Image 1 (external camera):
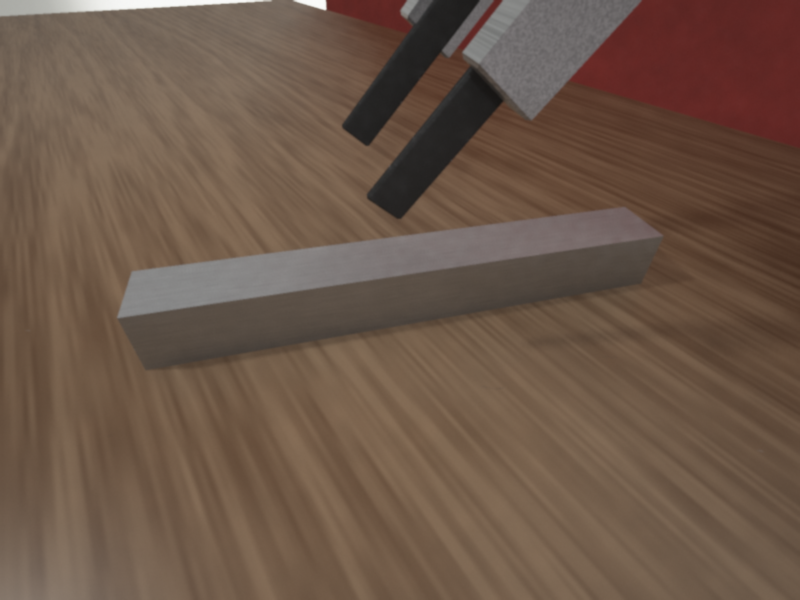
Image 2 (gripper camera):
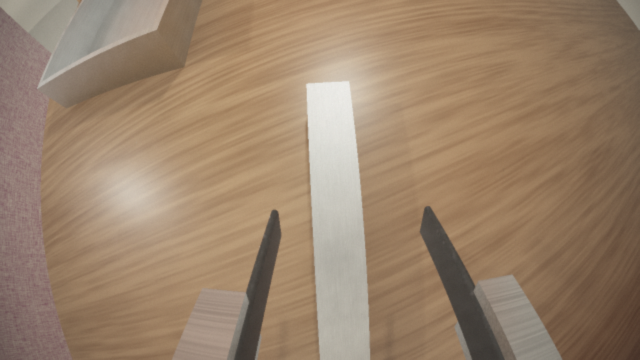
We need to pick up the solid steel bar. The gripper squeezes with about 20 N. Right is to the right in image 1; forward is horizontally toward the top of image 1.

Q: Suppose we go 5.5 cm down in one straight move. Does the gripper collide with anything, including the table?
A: No.
